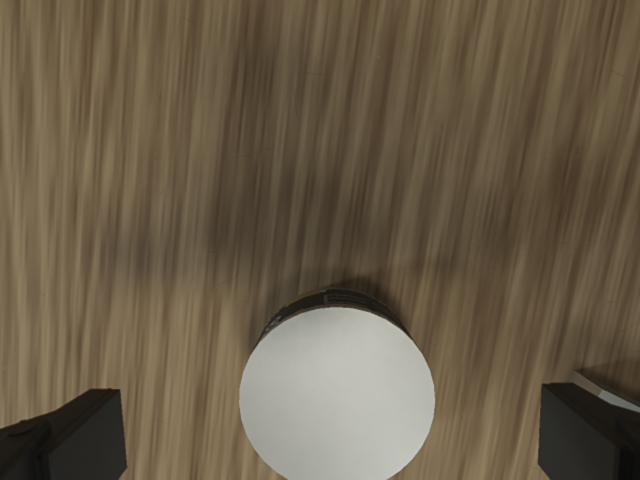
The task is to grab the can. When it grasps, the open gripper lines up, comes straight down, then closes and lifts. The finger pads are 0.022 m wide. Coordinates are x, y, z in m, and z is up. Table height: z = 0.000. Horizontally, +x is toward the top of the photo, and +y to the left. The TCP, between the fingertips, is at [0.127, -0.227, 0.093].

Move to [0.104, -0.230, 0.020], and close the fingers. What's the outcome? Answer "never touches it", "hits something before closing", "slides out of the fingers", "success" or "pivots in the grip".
success
